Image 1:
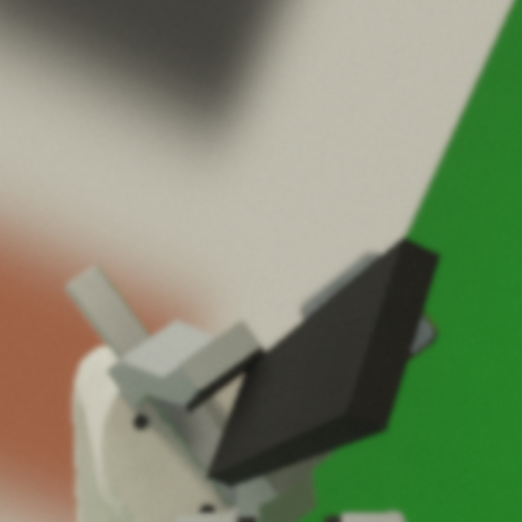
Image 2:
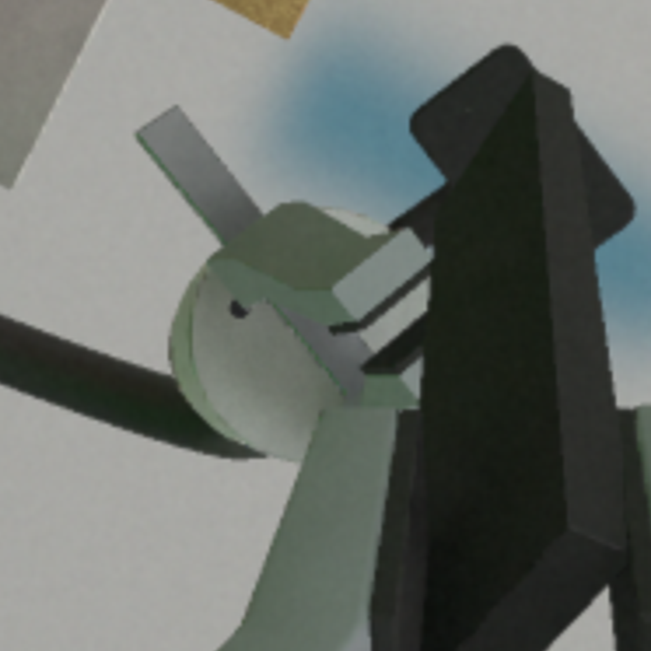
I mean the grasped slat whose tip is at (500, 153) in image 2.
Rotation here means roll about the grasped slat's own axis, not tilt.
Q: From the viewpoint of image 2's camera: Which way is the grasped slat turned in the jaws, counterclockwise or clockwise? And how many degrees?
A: 32° clockwise

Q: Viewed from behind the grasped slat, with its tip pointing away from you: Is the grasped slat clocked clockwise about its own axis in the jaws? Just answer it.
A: Yes

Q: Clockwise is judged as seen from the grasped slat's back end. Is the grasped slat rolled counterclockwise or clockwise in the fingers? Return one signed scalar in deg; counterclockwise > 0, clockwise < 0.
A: -32

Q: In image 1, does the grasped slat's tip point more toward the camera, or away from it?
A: Toward
